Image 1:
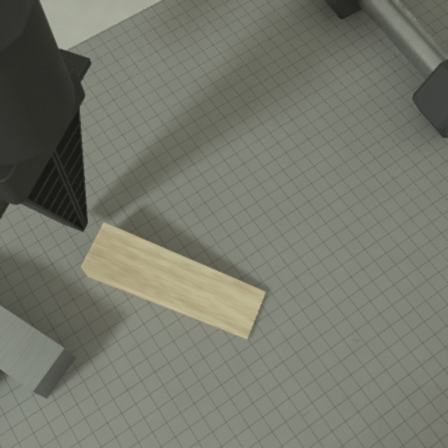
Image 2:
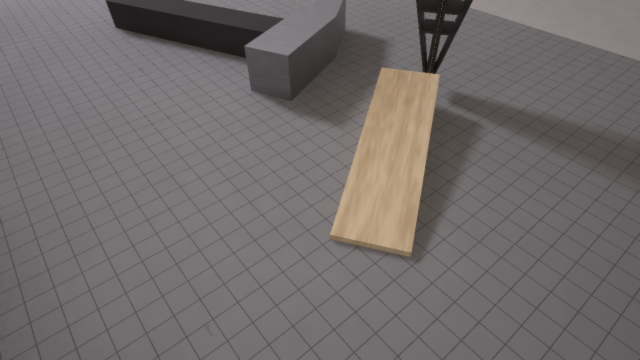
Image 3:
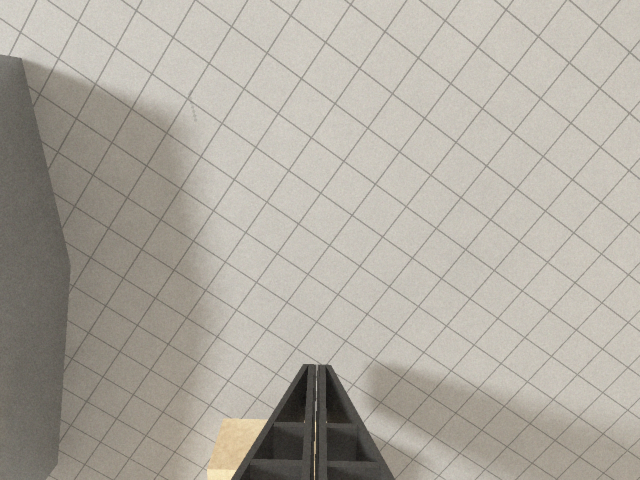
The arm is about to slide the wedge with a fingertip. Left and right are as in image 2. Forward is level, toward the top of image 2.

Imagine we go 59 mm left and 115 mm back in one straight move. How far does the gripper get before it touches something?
About 13 mm
